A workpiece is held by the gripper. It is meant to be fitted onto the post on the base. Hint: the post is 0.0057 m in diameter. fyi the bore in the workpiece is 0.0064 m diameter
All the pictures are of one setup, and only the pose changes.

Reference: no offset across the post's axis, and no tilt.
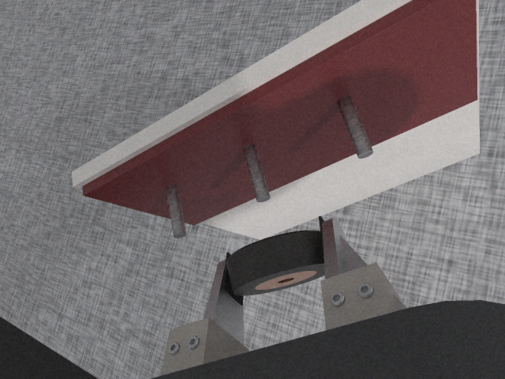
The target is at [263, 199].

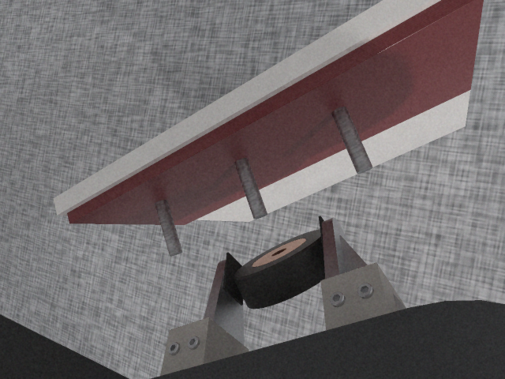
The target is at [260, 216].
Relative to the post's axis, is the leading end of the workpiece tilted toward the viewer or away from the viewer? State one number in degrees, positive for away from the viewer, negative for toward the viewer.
-14

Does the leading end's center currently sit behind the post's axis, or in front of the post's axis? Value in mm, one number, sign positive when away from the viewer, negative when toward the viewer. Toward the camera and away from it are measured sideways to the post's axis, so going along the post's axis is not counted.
1.3

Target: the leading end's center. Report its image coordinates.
[278, 252]

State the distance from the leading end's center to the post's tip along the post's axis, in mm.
15.1 mm

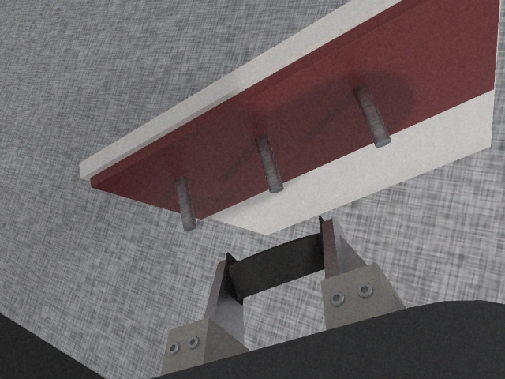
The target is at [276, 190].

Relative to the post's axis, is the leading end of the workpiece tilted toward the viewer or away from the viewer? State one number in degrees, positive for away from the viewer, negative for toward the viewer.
-9

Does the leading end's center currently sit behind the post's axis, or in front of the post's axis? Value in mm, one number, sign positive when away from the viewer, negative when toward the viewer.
4.5

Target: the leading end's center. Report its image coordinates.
[277, 250]

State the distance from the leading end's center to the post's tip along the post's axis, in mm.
21.8 mm

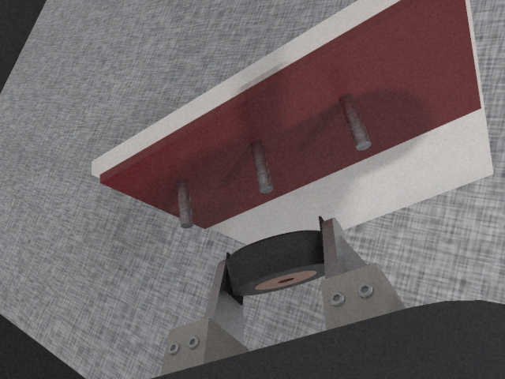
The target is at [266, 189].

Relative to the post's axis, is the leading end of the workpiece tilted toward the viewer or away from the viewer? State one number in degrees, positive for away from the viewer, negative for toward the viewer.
-7

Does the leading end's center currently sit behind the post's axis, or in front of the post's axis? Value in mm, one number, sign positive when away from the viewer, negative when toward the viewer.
-2.1

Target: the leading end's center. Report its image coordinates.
[277, 248]

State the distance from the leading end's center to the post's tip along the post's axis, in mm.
27.1 mm

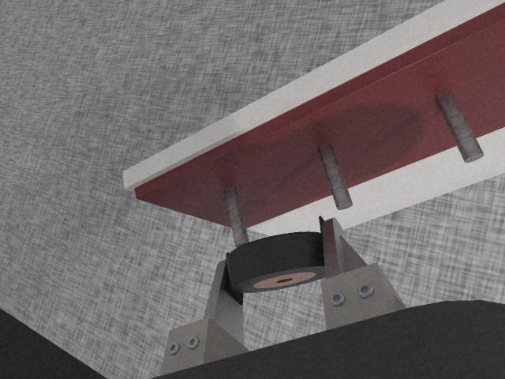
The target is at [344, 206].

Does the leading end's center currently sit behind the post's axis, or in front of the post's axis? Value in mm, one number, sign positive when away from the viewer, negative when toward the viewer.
10.8

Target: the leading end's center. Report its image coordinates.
[277, 248]

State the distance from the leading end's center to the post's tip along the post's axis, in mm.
5.4 mm

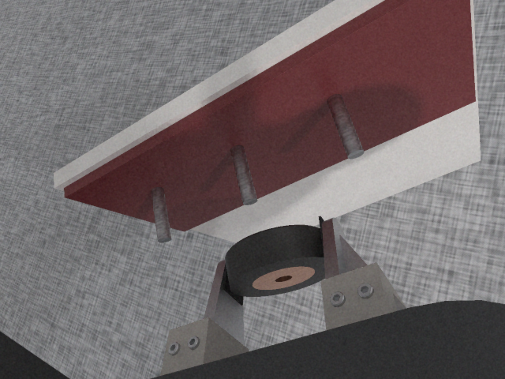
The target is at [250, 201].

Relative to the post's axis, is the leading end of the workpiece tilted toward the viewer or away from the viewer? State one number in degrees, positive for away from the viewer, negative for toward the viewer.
5

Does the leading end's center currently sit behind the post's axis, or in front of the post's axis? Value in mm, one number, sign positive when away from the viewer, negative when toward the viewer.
7.4

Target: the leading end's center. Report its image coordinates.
[276, 247]

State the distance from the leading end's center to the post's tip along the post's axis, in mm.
17.8 mm

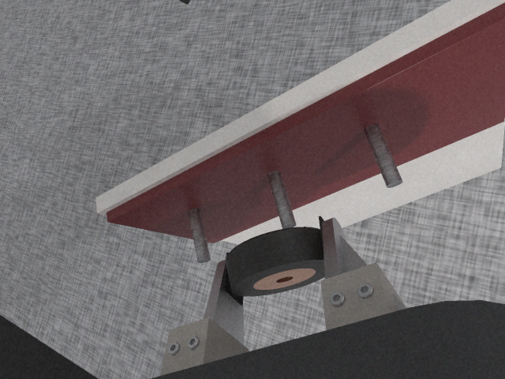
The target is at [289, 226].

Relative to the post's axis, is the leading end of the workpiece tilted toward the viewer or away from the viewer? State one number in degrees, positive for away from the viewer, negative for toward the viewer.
4

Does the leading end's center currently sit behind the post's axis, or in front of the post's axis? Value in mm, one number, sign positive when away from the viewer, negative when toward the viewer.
-4.4

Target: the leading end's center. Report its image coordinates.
[276, 248]

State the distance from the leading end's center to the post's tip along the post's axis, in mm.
8.1 mm

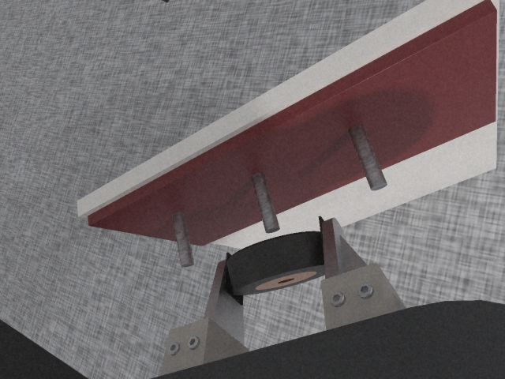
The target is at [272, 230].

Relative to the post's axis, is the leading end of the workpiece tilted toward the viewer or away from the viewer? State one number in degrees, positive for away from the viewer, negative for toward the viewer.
-1

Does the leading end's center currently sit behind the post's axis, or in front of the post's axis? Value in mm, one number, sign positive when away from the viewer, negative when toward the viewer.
0.1

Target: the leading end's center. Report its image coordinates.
[277, 248]

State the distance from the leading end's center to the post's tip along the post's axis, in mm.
7.4 mm
